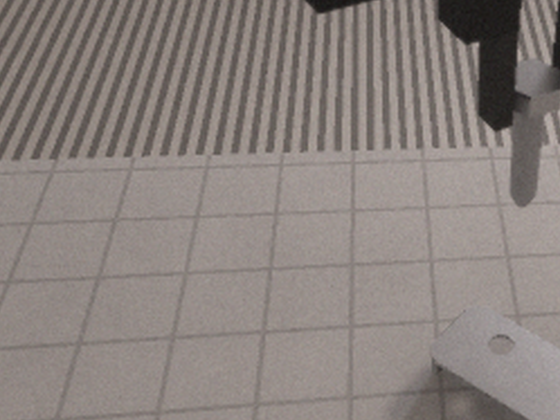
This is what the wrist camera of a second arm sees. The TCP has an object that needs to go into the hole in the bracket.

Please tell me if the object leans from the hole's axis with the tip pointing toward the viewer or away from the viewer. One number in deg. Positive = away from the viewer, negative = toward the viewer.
0
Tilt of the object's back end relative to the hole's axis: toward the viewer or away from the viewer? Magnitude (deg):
0°
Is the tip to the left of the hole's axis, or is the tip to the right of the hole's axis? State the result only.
Right
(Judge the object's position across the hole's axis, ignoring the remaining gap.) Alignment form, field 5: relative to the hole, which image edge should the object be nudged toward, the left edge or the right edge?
Left edge
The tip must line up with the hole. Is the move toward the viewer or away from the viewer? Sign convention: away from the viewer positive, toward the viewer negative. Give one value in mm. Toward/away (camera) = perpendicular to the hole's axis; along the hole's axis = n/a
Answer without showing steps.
+5.5
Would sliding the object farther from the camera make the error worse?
No
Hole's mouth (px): [501, 344]
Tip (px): [521, 204]
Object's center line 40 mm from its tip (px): [530, 102]
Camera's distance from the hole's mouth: 31.1 cm
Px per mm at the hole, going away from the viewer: 1.8
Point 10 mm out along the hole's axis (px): [502, 331]
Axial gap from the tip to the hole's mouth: 88.8 mm
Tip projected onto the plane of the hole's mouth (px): [509, 355]
